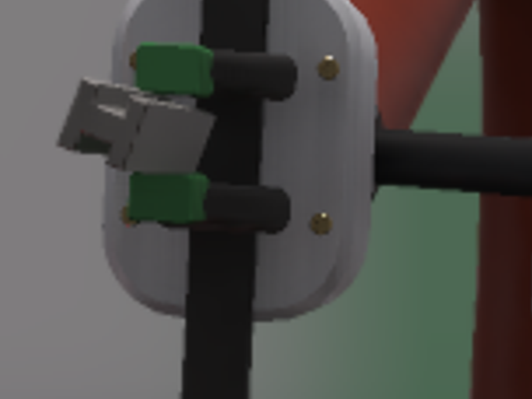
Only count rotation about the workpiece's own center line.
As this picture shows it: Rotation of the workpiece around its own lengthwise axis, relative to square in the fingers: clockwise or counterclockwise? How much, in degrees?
Clockwise, 18.0 deg
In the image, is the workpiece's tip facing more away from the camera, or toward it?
Toward
